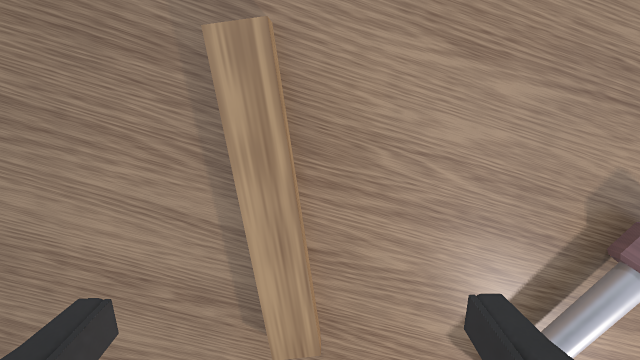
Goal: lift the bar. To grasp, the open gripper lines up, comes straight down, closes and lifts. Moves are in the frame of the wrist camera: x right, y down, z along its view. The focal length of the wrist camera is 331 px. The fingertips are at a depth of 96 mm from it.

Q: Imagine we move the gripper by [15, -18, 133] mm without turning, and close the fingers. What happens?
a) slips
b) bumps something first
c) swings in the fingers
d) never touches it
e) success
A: b
